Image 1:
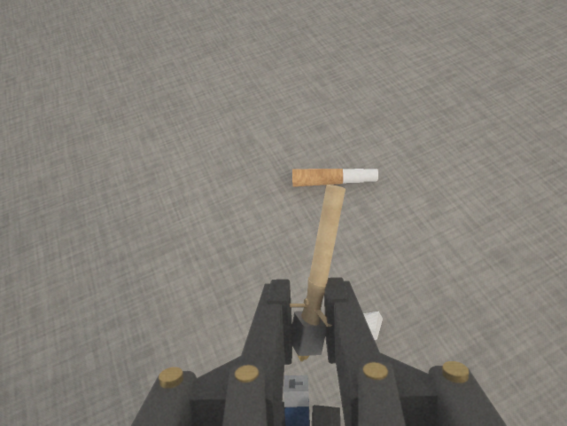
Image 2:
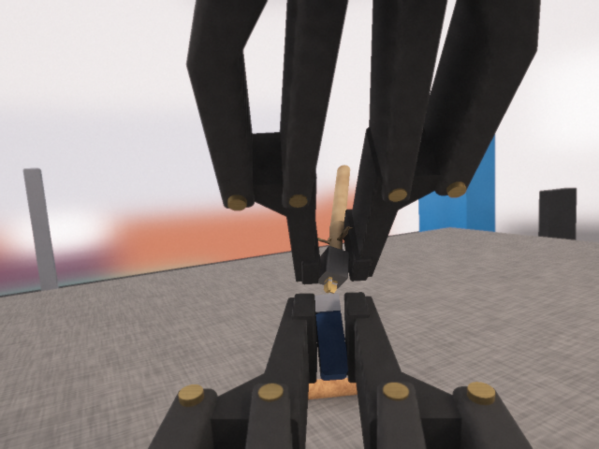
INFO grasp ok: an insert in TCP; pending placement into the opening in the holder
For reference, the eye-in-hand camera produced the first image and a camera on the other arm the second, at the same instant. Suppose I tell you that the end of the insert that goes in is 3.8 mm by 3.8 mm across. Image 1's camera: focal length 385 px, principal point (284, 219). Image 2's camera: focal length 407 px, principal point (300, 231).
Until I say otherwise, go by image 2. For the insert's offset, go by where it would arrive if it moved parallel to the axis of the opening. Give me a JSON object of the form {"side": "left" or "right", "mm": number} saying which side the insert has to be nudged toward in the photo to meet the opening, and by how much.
{"side": "left", "mm": 2}
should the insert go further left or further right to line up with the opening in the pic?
further left
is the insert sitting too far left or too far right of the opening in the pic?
too far right
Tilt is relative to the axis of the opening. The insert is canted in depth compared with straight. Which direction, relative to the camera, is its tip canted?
Toward the camera
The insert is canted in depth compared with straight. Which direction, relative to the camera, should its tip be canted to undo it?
Away from the camera
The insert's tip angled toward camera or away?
toward
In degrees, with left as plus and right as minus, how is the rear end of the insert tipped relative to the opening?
-12°
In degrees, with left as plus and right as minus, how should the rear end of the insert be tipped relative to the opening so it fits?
+12°
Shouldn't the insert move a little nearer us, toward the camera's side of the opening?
Yes
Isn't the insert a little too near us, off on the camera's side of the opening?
No
